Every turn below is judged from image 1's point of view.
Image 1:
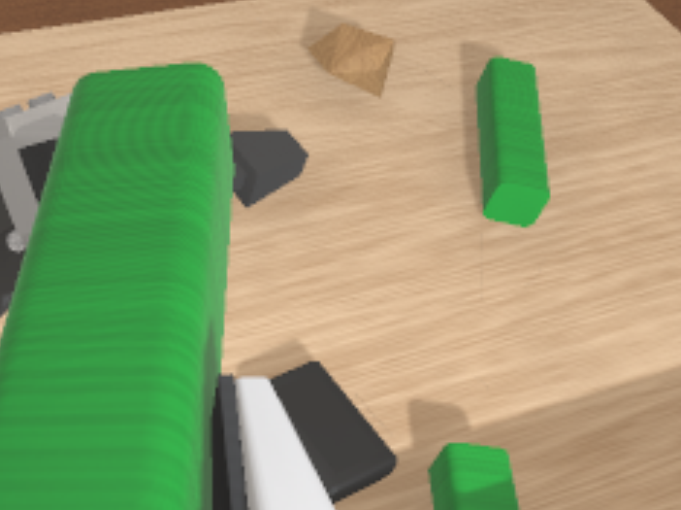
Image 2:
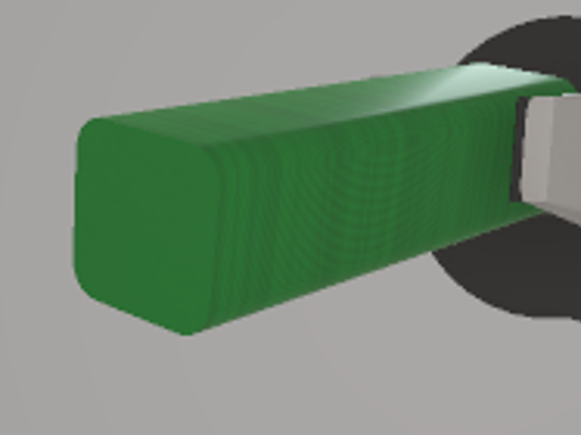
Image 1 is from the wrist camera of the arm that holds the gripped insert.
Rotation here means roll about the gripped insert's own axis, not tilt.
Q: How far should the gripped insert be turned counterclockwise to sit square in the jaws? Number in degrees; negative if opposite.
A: -10
